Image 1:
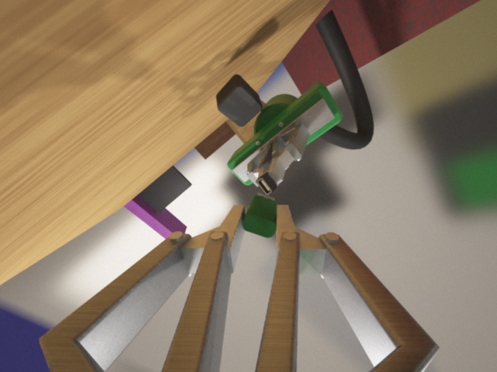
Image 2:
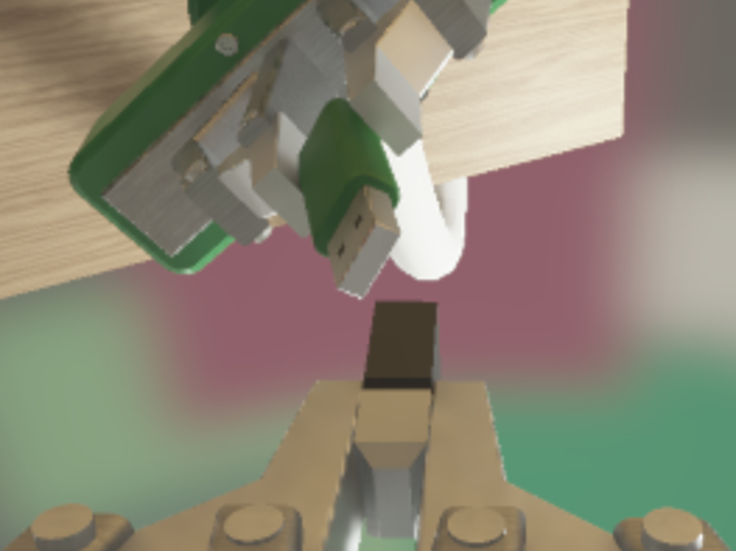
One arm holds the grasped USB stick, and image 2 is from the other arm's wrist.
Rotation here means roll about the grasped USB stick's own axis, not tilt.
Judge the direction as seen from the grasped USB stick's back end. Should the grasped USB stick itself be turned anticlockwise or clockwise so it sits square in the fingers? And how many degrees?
20° anticlockwise
